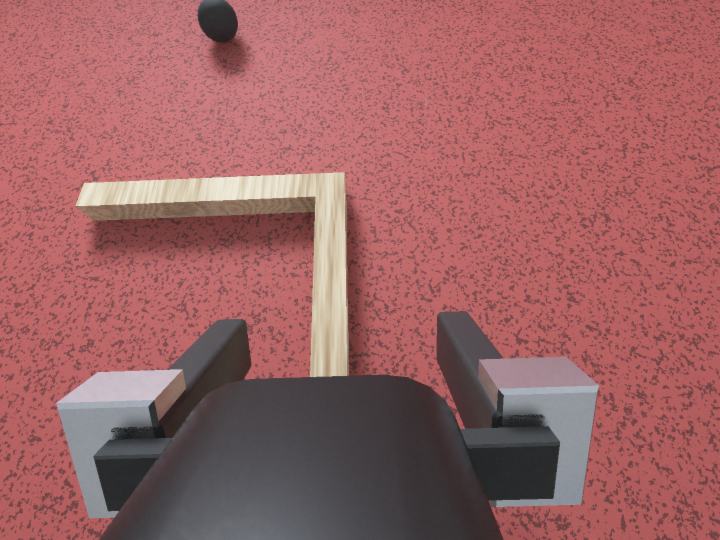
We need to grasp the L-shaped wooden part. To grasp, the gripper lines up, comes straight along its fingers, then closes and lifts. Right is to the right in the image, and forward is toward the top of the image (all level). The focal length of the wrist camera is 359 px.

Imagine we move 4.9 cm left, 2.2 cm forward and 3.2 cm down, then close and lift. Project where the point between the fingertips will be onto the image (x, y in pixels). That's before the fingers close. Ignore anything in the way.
[253, 314]

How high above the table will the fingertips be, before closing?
1.2 cm

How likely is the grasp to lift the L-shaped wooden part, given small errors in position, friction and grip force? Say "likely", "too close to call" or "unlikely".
unlikely
